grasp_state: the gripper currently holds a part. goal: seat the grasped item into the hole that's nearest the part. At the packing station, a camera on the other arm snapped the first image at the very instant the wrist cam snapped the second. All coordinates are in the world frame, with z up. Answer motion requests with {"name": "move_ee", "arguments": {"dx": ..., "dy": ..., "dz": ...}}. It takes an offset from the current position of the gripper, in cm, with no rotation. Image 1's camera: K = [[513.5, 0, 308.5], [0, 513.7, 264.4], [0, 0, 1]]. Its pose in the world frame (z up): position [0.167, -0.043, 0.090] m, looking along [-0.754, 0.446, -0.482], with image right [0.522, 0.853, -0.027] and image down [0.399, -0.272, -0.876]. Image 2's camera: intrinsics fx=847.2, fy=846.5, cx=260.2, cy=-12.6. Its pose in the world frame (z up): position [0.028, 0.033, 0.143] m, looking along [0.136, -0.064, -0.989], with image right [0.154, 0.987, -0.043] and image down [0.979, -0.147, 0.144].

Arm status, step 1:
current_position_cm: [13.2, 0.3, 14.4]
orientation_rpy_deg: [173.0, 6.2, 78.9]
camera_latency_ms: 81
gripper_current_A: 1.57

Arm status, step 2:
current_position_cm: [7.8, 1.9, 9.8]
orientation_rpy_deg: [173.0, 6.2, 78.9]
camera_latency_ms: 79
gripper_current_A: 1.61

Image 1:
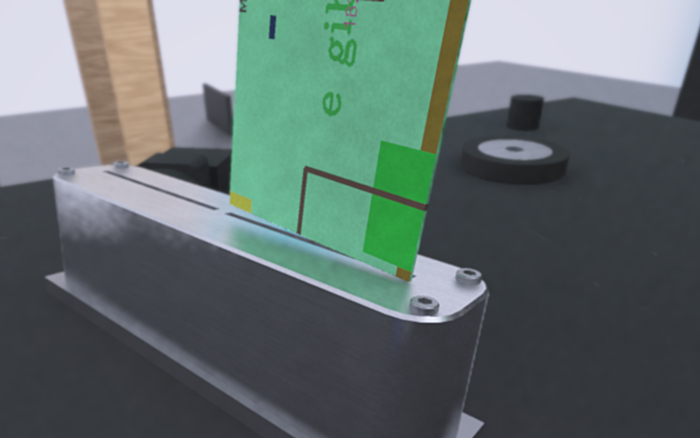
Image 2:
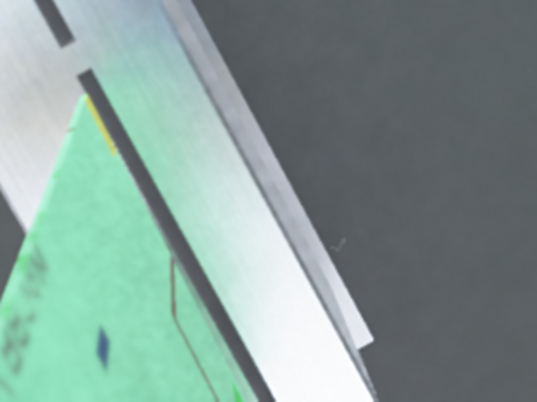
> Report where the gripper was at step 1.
[13.2, 0.3, 14.4]
